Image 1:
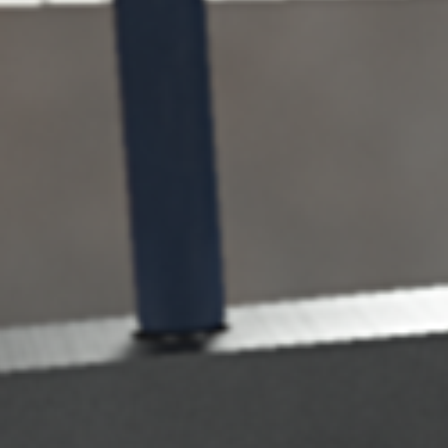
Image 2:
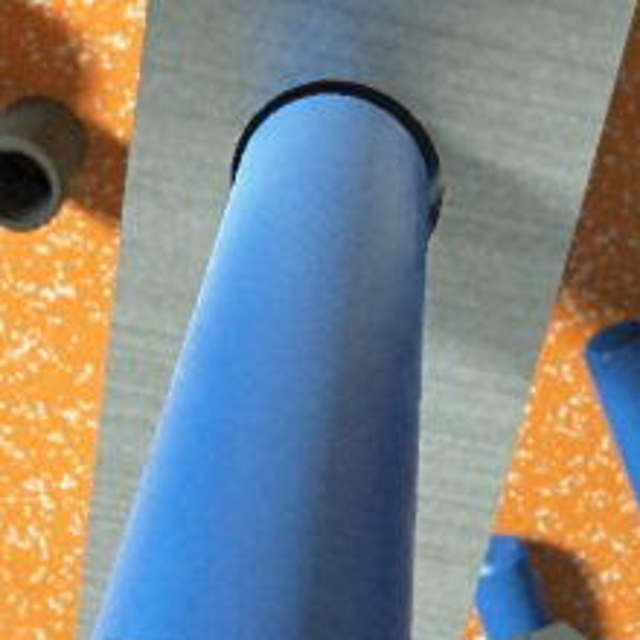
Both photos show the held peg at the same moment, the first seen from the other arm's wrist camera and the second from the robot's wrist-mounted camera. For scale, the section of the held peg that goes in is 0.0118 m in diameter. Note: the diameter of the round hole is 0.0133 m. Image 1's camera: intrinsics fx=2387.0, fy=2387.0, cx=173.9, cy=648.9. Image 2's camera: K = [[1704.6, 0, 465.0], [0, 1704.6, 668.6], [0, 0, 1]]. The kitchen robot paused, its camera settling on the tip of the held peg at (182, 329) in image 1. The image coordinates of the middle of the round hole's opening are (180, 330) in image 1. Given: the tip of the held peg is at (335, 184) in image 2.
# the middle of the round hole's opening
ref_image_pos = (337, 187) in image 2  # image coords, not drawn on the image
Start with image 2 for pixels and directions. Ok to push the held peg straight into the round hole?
Yes. It's lined up and straight, so guide it straight in.
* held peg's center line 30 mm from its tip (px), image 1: (165, 92)
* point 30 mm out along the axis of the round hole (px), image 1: (163, 94)
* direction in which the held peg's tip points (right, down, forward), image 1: [0.07, 0.95, 0.31]
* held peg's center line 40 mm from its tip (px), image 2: (280, 500)
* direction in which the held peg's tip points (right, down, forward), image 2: [0.00, -0.57, 0.82]
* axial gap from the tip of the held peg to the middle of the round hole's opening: 0.2 mm
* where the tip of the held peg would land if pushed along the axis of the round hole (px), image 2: (335, 183)
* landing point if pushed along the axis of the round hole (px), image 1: (182, 330)
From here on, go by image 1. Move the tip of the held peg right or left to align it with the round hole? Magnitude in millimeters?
left, 0.2 mm
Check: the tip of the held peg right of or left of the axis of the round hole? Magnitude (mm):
right, 0.2 mm
